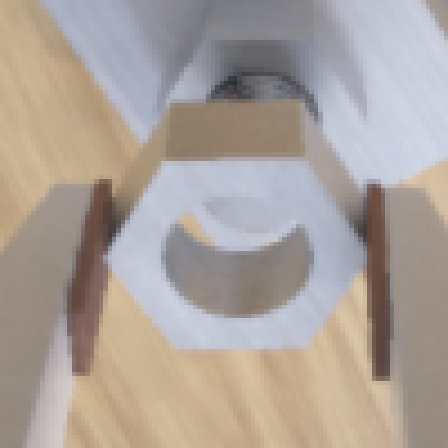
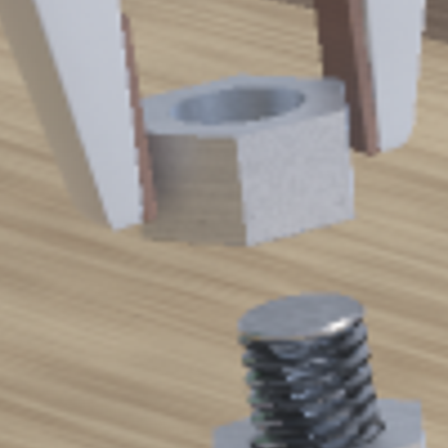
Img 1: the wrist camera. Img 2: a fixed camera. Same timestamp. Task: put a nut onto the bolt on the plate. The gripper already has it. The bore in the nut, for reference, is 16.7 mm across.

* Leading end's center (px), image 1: (238, 193)
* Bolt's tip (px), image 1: (256, 184)
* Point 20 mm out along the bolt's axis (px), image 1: (250, 275)
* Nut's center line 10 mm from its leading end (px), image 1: (237, 240)
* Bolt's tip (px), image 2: (299, 313)
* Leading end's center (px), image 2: (249, 213)
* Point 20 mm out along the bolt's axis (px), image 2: (277, 156)
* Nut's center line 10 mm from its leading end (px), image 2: (241, 134)
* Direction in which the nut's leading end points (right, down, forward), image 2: [0.08, 0.97, 0.24]
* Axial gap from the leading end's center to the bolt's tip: 12.0 mm
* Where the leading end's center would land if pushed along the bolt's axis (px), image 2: (262, 306)
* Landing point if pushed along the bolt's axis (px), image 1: (242, 142)

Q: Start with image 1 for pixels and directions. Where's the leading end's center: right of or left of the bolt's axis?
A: Left

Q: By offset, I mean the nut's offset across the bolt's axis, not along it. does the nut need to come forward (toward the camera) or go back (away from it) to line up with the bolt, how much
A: back, 6.1 mm

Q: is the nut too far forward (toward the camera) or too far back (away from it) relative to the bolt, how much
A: too far forward, 6.1 mm

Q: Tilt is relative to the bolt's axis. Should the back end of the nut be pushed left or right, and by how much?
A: Left, 2°

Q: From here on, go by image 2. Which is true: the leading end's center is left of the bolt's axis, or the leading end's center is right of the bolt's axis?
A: Left
